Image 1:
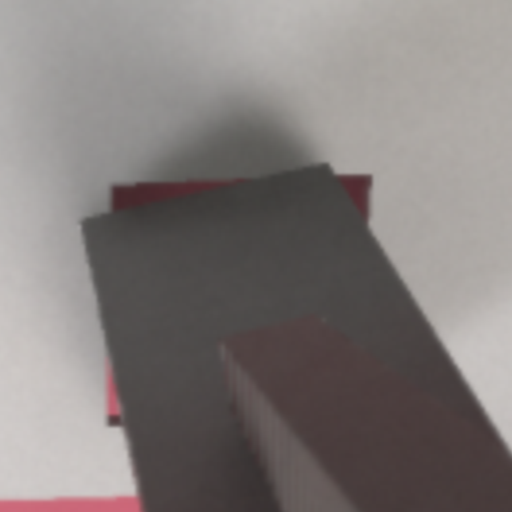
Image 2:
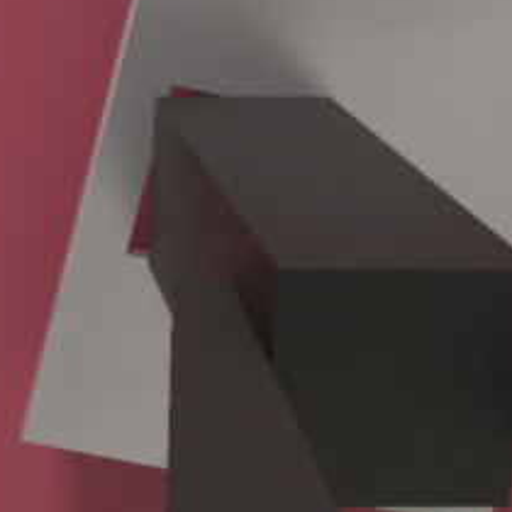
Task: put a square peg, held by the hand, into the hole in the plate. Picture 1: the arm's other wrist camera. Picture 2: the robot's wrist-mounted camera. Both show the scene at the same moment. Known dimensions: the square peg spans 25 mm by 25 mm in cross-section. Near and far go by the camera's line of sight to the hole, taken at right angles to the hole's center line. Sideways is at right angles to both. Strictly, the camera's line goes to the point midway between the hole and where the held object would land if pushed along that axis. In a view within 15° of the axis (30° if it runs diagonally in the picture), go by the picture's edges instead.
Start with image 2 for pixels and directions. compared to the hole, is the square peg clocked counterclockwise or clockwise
counterclockwise
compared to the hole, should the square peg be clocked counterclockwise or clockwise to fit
clockwise
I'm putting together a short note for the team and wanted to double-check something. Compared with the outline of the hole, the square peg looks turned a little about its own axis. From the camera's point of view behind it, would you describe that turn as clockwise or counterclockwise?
Counterclockwise
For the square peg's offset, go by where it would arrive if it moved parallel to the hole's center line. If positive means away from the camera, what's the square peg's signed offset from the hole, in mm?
-1.0 mm
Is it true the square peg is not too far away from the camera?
Yes
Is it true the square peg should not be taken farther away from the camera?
No
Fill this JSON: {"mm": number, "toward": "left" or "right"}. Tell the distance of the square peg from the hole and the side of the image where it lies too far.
{"mm": 0.9, "toward": "right"}
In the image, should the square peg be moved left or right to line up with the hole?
Left
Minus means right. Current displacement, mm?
-0.9 mm
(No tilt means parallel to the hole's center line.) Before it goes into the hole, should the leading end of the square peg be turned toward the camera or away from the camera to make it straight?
toward
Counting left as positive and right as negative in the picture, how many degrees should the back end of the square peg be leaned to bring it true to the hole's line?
2°
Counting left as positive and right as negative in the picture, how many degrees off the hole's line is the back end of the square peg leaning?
-2°
